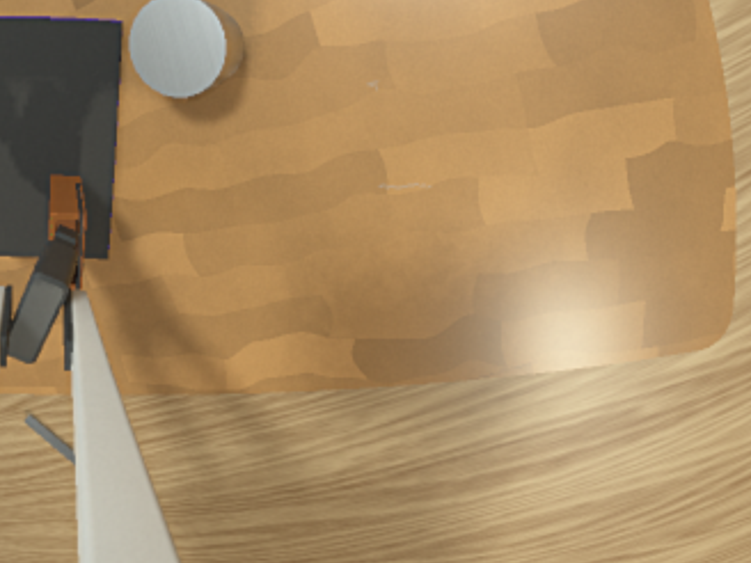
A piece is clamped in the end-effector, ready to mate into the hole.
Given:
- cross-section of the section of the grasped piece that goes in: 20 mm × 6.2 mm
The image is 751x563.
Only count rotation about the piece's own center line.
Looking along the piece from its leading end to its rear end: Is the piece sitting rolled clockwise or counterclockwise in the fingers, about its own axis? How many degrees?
counterclockwise, 18 degrees

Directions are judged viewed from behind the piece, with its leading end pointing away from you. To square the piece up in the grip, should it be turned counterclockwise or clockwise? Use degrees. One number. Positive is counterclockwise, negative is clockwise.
18
